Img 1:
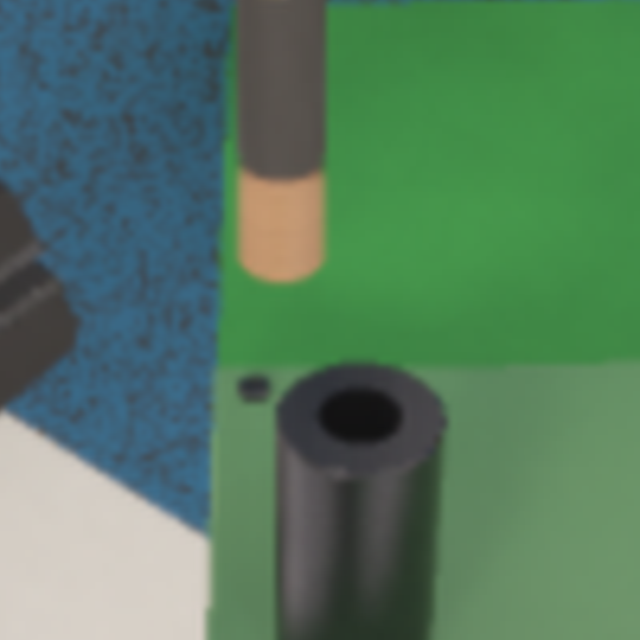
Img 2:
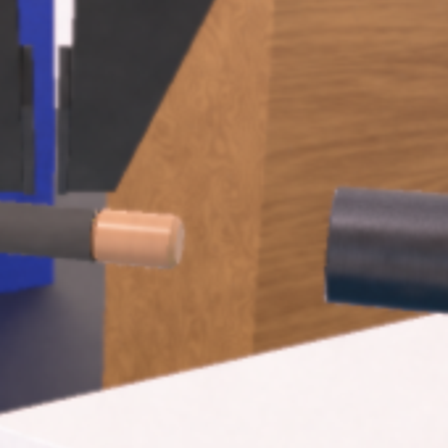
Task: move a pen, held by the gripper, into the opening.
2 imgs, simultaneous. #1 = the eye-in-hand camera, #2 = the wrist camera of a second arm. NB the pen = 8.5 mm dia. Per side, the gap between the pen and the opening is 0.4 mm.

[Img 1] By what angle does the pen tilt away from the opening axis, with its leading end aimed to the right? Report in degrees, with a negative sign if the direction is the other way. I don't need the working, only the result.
0

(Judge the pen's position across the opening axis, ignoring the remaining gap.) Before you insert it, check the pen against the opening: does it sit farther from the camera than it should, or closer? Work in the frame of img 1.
Closer

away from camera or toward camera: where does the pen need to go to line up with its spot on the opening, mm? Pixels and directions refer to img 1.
away from camera, 0.7 mm

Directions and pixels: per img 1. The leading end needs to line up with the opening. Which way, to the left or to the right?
Right

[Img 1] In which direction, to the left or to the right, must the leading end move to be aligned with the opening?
Right
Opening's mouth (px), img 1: (360,415)
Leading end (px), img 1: (281,261)
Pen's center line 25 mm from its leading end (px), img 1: (281,63)
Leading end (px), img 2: (179,243)
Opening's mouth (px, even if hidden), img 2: (331,244)
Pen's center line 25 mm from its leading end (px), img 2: (29,229)
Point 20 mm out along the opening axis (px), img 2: (206,233)
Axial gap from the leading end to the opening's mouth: 22.7 mm
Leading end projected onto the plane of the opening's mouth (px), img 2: (325,256)
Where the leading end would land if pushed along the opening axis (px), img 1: (281,419)
